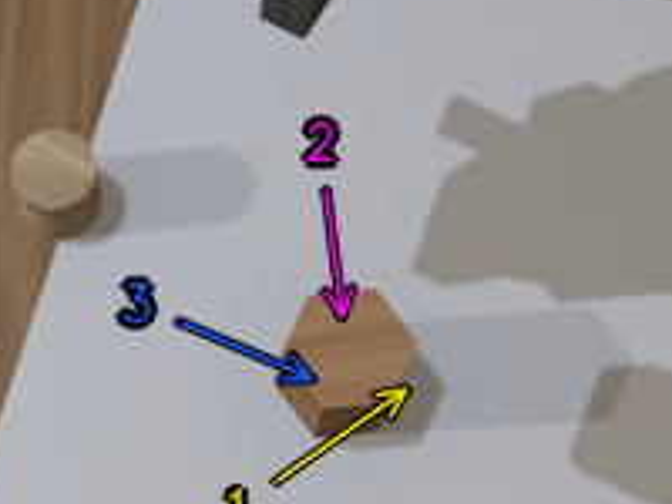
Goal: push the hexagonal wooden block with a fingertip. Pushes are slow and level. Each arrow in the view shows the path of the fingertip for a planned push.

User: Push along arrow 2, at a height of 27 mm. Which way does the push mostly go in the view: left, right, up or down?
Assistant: down

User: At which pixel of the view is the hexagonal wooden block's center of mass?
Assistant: (344, 365)

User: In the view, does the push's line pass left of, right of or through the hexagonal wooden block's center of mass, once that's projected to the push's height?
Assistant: Through it

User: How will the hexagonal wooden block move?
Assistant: It slides along with almost no turn.
